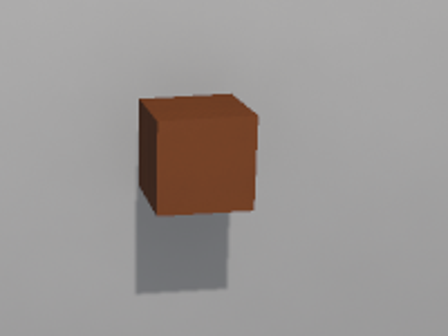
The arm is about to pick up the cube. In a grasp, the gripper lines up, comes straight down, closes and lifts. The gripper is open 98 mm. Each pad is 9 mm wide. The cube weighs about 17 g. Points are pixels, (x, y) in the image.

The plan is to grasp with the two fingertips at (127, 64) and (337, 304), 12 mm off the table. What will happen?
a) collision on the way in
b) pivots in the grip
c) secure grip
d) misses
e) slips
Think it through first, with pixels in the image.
Way in: clear.
The fingers overlap it by 15 mm from their tips.
Width at the pads: 36 mm
Once gripped, the pads press on it head-on.
Weight: about 17 g
Center of mass: (195, 153), 2 mm horizontally from the middle of where it's gripped
The pads can hold that.
Answer: c
